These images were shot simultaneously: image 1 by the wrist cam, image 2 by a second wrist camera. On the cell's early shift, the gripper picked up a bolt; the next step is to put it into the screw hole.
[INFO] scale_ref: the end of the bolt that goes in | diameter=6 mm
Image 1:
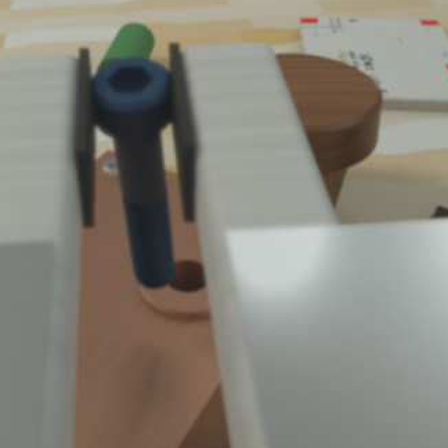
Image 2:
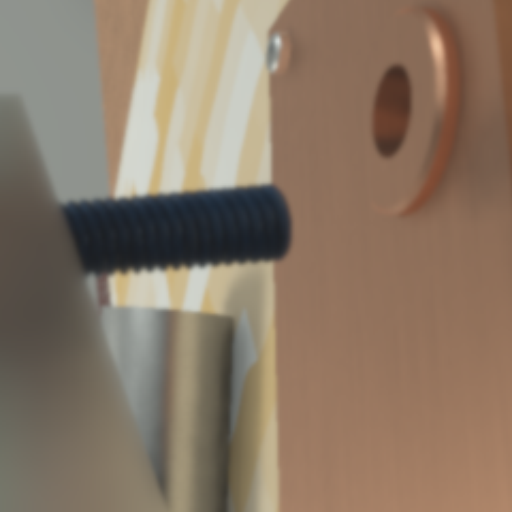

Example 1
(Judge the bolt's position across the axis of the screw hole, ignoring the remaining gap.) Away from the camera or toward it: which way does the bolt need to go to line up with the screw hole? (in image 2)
away

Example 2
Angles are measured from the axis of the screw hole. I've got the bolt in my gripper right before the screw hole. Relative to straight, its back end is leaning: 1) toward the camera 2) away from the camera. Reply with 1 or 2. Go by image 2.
1

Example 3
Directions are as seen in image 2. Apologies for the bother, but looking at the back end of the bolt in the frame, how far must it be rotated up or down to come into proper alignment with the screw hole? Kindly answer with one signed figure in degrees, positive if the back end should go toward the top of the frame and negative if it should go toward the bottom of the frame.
+9.1°

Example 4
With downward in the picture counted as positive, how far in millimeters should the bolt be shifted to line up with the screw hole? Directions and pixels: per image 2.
-8.9 mm

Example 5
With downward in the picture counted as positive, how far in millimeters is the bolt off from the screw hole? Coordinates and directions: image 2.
+8.9 mm

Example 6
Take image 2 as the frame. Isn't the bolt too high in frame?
No
